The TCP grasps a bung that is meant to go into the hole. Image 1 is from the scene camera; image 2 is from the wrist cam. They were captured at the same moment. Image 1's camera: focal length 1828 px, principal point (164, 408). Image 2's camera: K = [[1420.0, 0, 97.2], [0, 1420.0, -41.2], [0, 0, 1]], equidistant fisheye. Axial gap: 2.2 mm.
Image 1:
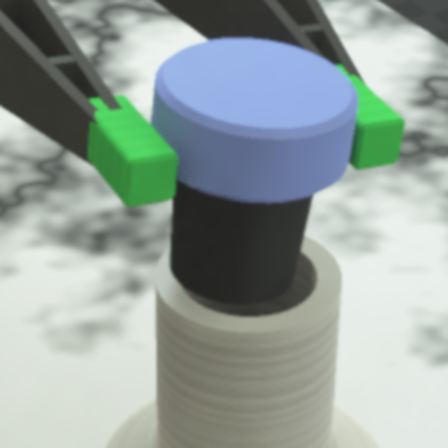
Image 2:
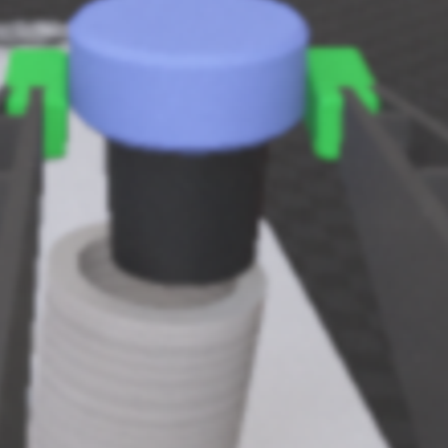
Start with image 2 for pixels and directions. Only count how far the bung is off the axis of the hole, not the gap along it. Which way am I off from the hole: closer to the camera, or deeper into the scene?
Deeper into the scene.
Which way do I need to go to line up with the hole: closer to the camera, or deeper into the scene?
Closer to the camera.
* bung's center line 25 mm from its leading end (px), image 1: (254, 108)
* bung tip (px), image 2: (183, 252)
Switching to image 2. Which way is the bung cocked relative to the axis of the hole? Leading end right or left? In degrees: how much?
right, 6 deg
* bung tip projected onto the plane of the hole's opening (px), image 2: (181, 269)
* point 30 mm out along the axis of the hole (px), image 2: (190, 29)
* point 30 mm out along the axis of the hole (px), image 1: (253, 86)
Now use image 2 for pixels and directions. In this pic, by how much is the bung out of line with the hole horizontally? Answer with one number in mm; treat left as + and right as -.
-2.7 mm
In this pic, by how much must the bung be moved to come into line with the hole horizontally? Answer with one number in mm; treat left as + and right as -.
+2.7 mm
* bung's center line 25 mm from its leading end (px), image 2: (188, 52)
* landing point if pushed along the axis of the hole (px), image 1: (231, 282)
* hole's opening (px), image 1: (248, 275)
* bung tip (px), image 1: (232, 268)
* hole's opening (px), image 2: (158, 268)
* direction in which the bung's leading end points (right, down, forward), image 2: [0.00, 0.97, 0.26]
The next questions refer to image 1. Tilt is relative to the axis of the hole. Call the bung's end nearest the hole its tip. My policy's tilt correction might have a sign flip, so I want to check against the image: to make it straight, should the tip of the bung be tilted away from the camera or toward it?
The tip should be tilted away from the camera.
